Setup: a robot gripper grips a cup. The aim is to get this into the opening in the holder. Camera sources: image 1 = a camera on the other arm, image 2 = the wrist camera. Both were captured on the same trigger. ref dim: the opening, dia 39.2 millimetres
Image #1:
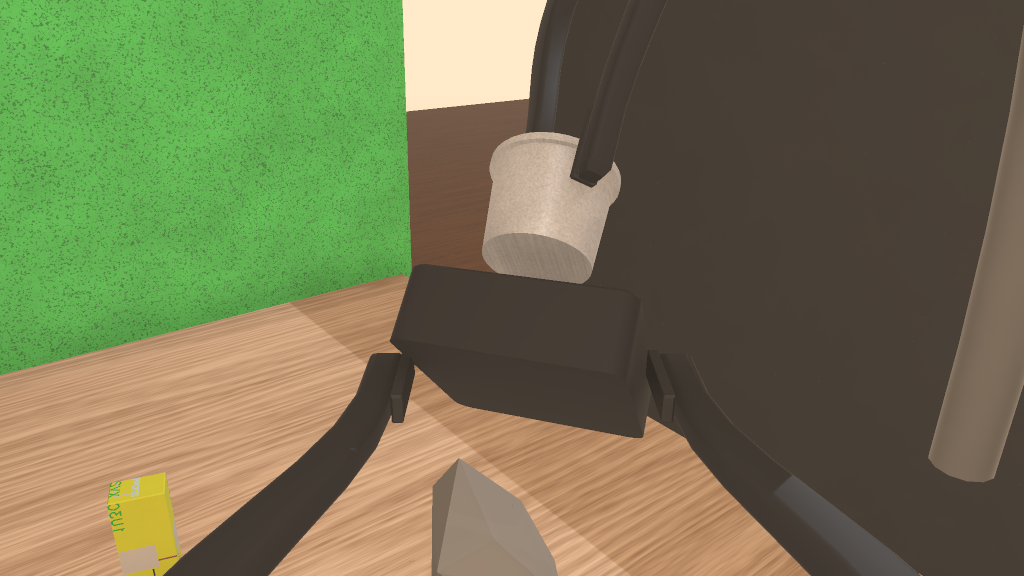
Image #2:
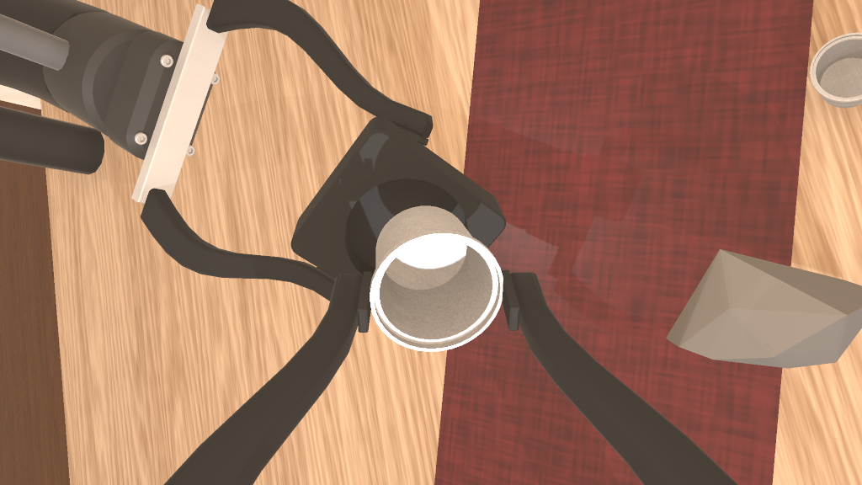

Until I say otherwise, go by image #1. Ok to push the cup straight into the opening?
Not yet. Swing the cup's tail end 5° to the near side, pivoting on its leading end. Move the cup 4.8 mm right. Then guide it straight in.
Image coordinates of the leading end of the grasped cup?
[536, 262]
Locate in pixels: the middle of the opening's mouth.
[541, 325]
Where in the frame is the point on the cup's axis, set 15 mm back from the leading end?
[547, 211]
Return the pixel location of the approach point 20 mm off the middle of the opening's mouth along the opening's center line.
[559, 249]
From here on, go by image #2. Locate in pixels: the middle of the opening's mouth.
[406, 237]
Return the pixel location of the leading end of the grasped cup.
[423, 249]
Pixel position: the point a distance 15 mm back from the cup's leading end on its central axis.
[430, 273]
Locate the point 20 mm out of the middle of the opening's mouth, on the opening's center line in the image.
[409, 266]
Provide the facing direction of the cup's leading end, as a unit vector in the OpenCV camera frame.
[-0.15, -0.42, 0.89]
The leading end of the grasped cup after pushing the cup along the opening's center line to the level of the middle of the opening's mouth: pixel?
[420, 227]
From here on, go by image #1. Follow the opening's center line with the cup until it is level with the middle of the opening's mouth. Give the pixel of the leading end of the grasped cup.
[521, 324]
